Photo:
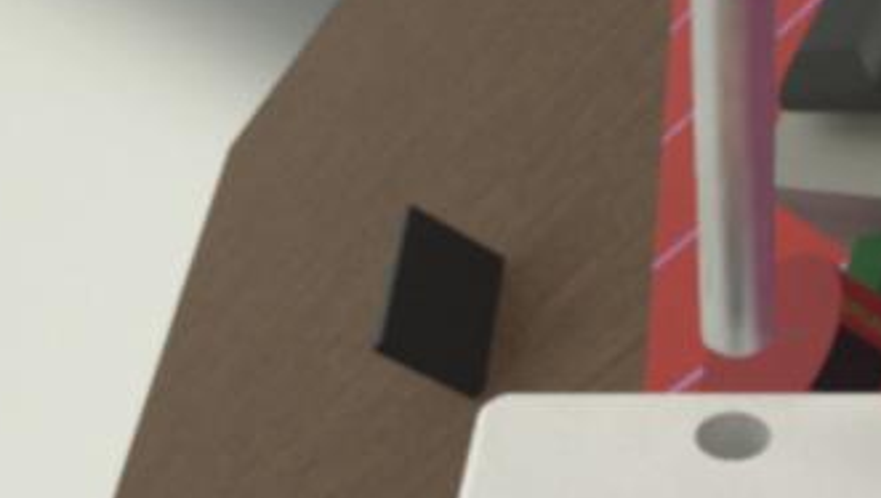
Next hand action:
It's lined up and straight, so guide it straight in.
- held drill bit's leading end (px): [737, 339]
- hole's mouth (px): [733, 435]
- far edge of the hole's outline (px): [733, 411]
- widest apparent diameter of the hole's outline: 77 px
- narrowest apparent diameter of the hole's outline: 49 px
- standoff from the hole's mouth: 9.8 mm
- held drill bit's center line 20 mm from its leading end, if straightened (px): [736, 101]
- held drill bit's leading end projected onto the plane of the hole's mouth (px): [738, 435]
